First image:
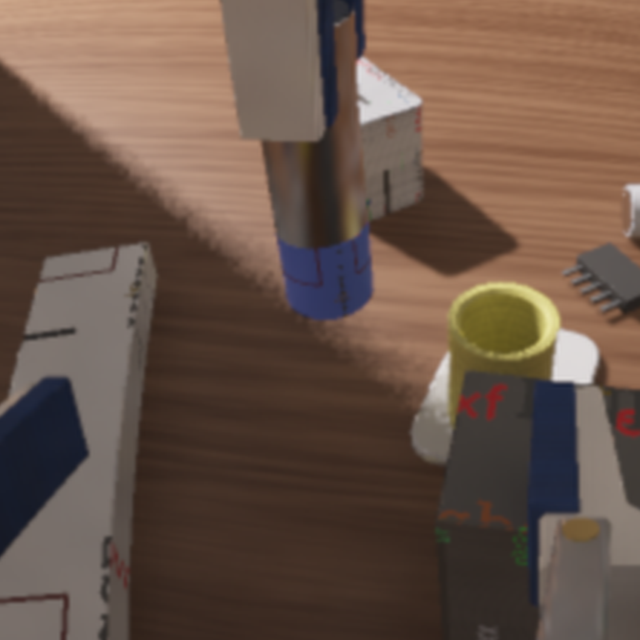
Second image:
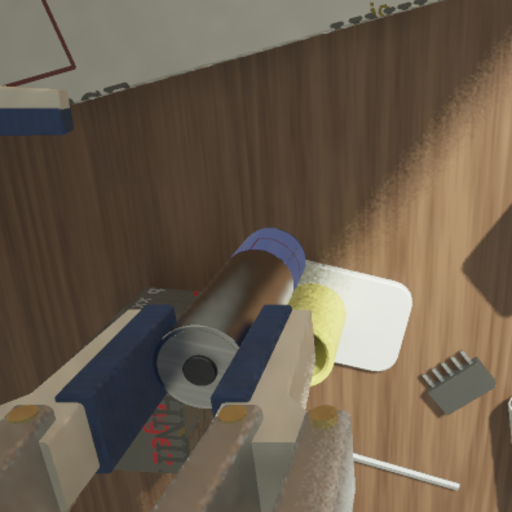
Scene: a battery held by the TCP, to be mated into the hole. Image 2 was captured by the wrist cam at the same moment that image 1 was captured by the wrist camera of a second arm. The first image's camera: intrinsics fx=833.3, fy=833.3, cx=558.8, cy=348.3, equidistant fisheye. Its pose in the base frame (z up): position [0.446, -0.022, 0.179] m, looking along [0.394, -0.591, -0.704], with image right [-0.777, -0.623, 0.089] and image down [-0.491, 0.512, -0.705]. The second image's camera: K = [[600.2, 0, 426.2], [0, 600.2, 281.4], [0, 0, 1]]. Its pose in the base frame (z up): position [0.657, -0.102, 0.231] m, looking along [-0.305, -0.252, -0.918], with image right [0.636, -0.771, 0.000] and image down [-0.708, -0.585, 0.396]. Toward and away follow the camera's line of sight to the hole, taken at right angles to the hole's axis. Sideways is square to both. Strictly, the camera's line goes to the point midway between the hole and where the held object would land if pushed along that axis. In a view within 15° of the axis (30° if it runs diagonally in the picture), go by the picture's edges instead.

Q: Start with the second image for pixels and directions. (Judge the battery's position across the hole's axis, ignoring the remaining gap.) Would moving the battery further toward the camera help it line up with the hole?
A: No

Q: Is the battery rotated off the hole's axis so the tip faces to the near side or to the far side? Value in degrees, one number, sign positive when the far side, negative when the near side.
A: 1

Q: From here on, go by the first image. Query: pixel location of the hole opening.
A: [503, 319]

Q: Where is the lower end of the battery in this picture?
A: [330, 291]

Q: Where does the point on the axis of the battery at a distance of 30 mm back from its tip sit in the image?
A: [316, 185]

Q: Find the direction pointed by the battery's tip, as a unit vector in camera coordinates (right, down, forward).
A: [-0.07, 0.71, 0.70]

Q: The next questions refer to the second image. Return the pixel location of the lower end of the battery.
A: [273, 258]

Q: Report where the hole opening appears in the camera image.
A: [297, 356]

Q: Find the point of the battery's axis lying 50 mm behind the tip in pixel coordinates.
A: [228, 327]

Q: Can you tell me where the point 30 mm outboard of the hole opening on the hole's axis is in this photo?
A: [278, 403]

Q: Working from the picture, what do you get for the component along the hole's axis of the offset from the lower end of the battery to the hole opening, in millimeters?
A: 8 mm

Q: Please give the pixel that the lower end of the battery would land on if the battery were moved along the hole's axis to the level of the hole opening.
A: [279, 249]

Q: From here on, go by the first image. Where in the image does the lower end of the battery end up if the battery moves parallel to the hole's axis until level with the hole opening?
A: [333, 317]
